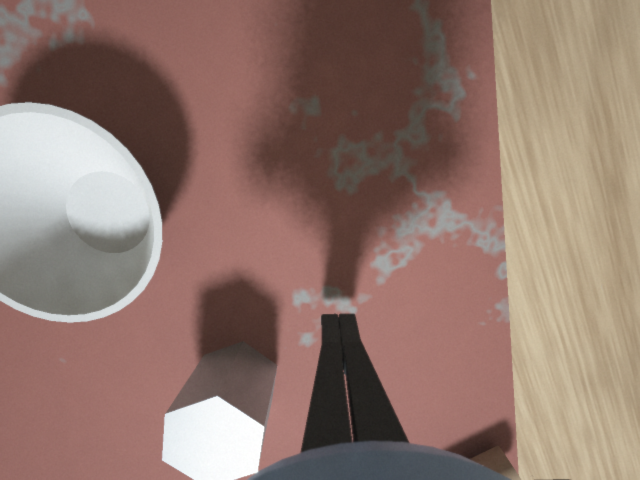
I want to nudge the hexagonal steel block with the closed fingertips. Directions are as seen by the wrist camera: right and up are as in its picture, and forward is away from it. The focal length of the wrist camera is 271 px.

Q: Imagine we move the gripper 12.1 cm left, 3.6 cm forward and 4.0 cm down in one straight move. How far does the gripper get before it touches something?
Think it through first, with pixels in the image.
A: Path of the gripper's tip: [338, 319] to [158, 362]
Height above the table: 1.2 cm to -1.6 cm
After 4.0 cm, a finger hits the hexagonal steel block at [236, 408].
Answer: About 4.0 cm
